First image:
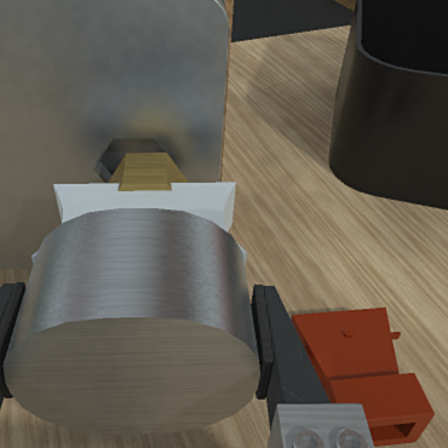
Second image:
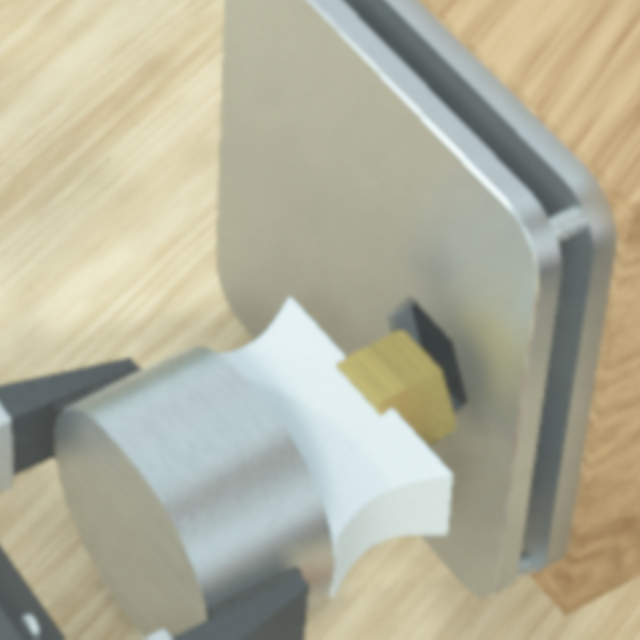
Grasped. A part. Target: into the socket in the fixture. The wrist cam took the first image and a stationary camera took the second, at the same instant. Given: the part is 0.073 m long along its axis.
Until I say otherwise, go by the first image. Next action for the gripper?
Shift the part 5 mm left and 1 mm to the far side. Then slide it straight in.
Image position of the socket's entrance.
(135, 169)
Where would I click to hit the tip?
(148, 178)
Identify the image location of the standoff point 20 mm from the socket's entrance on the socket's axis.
(129, 206)
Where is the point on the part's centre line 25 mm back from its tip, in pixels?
(145, 230)
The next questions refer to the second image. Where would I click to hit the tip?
(420, 385)
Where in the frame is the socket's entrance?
(426, 360)
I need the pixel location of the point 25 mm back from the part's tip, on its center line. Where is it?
(324, 436)
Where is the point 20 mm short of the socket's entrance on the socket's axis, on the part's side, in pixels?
(350, 397)
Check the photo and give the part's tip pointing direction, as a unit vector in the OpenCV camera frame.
[0.82, -0.37, 0.43]
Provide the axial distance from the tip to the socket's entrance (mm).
6
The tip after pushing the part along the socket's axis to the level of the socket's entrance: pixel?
(441, 375)
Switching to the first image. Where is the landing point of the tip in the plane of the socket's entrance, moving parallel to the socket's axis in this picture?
(149, 168)
